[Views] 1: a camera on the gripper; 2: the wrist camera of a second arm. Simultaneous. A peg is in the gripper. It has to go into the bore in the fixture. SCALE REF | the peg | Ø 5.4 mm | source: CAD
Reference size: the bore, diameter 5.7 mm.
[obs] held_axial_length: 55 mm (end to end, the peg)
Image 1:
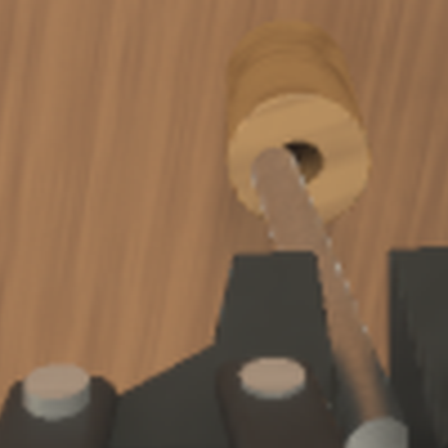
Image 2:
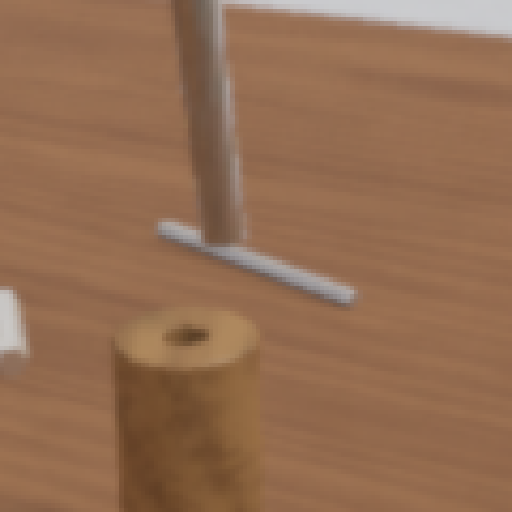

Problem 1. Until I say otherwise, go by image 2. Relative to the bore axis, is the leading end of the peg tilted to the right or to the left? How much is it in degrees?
5 deg right
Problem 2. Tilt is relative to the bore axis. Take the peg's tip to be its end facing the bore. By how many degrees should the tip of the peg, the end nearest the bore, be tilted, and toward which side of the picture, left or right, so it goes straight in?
5° to the left
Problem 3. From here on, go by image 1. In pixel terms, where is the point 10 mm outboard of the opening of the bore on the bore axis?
(304, 194)
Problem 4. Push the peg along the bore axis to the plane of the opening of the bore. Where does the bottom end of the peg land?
(270, 134)
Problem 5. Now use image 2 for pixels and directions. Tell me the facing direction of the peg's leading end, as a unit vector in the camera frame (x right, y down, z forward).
[0.15, 0.82, 0.55]
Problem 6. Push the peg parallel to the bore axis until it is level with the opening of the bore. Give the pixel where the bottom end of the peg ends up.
(226, 327)
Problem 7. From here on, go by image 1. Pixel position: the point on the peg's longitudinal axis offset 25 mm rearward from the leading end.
(312, 271)
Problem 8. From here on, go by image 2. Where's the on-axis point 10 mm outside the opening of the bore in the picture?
(182, 256)
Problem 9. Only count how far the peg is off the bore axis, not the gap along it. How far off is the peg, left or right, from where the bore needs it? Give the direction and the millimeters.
4.9 mm right
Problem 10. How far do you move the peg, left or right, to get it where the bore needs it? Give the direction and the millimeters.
4.9 mm left
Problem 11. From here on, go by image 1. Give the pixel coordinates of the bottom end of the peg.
(273, 169)
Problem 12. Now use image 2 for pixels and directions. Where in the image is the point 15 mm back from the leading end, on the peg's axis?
(209, 119)
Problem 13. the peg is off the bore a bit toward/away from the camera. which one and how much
away, 1.8 mm
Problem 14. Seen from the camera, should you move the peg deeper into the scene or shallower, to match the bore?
Shallower
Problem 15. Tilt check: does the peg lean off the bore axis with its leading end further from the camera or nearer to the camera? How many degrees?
5 deg further
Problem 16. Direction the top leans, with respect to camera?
Toward the camera.
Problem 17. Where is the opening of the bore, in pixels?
(185, 335)
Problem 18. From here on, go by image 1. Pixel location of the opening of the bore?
(299, 163)
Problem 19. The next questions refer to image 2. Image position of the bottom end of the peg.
(223, 237)
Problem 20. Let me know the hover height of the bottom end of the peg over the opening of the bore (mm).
11.5
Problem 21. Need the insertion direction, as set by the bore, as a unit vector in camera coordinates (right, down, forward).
[0.06, 0.87, 0.48]
